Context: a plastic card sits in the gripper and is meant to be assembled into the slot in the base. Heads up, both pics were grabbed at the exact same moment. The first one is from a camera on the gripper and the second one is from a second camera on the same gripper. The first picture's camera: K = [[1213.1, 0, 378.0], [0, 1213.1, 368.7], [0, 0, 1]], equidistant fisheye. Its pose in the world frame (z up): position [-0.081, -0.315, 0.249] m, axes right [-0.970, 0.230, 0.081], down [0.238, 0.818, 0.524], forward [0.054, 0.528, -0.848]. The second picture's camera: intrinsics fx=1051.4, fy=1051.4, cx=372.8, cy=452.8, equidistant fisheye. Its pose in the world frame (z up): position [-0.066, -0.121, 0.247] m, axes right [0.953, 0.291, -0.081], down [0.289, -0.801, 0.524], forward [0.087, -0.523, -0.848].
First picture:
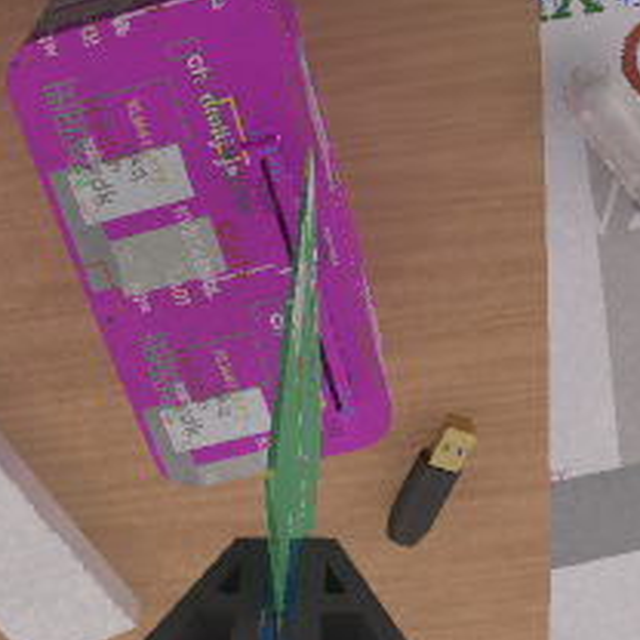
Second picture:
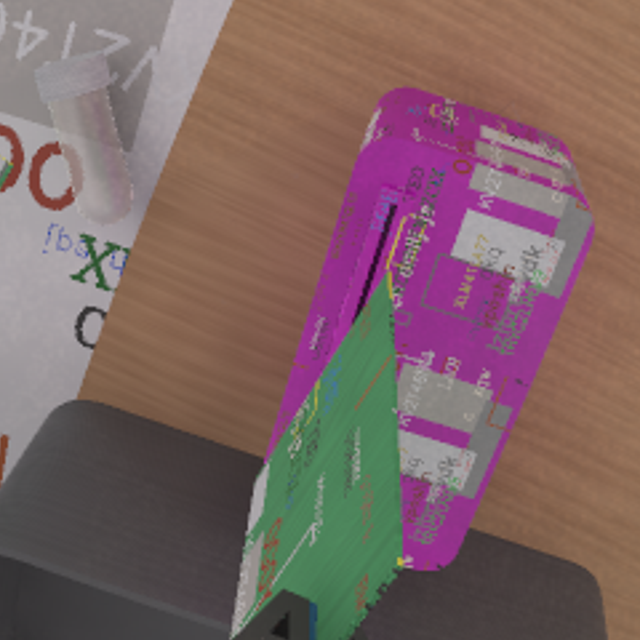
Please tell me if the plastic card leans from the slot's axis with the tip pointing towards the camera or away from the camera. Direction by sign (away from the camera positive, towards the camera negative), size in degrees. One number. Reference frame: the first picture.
-1

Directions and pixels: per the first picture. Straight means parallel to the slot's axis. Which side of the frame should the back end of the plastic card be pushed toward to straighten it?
Right

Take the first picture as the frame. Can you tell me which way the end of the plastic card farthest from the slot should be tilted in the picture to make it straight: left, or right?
Right

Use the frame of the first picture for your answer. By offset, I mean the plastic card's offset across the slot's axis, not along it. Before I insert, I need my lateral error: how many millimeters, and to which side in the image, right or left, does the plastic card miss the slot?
2 mm, right

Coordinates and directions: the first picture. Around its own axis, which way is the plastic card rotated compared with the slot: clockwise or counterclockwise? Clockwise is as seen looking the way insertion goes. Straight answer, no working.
clockwise

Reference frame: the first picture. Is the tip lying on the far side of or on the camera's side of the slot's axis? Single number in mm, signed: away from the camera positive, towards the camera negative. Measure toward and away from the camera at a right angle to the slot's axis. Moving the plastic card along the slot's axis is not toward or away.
-8

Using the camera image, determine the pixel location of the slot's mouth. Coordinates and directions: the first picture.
(303, 292)

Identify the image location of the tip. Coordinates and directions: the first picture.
(315, 291)

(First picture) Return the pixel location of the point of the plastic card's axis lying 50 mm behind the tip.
(298, 472)

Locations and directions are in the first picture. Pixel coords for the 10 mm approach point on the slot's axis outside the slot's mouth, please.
(304, 318)

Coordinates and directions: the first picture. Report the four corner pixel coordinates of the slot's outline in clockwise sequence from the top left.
(260, 165), (267, 164), (341, 405), (335, 407)

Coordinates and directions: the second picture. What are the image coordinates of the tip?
(319, 380)

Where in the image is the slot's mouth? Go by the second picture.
(354, 325)

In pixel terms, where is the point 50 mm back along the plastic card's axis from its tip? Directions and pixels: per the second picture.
(306, 536)

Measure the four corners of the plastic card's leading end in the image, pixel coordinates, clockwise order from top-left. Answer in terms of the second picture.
(384, 275), (388, 277), (262, 475), (258, 473)

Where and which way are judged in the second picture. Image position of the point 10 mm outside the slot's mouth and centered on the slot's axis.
(349, 346)

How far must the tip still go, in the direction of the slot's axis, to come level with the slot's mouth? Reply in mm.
14 mm

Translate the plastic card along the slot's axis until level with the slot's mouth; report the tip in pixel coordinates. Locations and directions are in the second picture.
(328, 348)

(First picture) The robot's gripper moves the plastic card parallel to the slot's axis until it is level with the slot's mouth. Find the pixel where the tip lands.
(312, 254)

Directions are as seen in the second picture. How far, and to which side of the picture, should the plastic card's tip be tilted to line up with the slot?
5° to the right

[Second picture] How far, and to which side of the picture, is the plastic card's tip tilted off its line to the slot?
5° to the left

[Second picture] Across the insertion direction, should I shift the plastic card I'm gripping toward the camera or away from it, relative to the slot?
I should shift it toward the camera.
